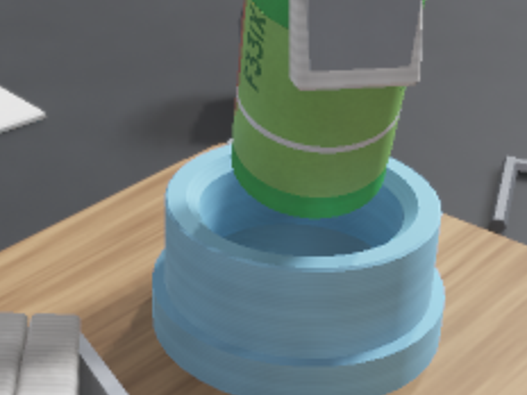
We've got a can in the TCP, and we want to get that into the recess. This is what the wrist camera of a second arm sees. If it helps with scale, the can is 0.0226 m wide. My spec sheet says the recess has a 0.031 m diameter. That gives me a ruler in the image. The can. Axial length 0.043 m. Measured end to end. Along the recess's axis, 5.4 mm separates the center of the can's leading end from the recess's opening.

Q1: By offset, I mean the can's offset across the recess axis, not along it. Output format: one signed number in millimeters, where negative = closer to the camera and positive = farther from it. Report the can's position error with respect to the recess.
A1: -2
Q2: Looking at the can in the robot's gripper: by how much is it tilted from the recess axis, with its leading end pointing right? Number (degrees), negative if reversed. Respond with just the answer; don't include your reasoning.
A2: -4
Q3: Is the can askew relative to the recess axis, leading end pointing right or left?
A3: Left
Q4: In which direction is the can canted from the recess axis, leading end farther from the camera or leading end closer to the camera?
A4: Farther
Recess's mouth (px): (300, 196)
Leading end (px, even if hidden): (306, 170)
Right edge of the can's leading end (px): (369, 176)
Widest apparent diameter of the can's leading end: 126 px
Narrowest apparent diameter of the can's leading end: 89 px
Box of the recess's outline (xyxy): [198, 150, 404, 249]
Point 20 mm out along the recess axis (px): (307, 75)
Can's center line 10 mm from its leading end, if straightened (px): (310, 109)
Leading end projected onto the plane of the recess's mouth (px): (304, 201)
